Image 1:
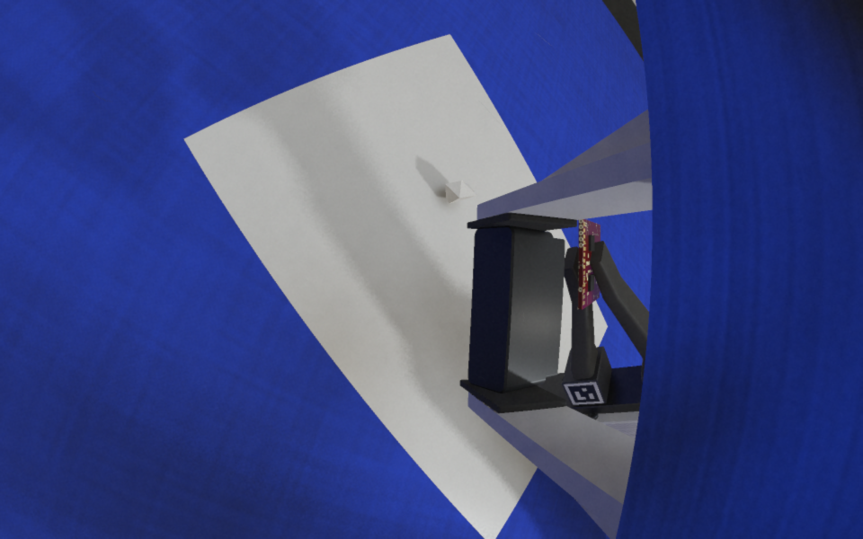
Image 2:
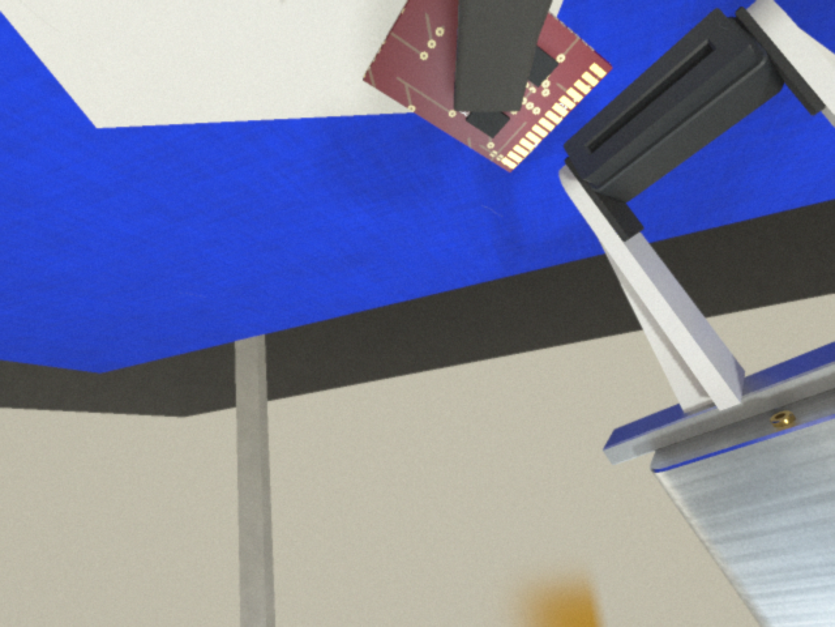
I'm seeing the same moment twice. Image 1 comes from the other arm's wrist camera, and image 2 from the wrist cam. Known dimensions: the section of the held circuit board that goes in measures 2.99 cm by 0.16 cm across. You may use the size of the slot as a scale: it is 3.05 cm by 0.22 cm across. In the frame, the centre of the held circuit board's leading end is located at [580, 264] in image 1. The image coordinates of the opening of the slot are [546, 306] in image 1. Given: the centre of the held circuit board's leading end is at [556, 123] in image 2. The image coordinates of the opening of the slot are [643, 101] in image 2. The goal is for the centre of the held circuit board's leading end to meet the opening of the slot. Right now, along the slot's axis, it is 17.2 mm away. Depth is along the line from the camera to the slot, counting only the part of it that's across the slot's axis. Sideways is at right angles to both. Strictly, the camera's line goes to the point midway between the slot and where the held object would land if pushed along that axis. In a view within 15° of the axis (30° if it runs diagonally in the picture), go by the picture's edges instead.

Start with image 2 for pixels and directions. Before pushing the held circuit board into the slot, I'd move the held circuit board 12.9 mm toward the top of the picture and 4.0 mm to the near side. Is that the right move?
No. Swing the held circuit board's tail end 4° toward the bottom of the picture and 24° to the near side, pivoting on its leading end. Then make that move, and guide it straight in.

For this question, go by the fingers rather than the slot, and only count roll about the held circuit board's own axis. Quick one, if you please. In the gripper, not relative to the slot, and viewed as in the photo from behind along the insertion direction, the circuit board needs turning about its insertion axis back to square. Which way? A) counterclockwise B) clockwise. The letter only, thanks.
B
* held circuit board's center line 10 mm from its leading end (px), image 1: [586, 263]
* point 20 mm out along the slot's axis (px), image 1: [583, 305]
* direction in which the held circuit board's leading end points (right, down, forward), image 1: [-0.50, 0.04, -0.87]
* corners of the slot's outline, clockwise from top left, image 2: [586, 145], [706, 41], [712, 48], [590, 152]
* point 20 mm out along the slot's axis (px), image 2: [602, 69]
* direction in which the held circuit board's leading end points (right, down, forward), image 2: [0.83, 0.34, 0.44]
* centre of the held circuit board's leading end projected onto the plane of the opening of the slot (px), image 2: [594, 144]
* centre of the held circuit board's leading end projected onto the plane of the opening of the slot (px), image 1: [548, 261]

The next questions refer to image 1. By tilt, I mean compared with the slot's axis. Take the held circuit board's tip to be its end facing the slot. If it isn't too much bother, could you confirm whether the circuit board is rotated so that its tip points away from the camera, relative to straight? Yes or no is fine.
No

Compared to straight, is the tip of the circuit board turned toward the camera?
Yes
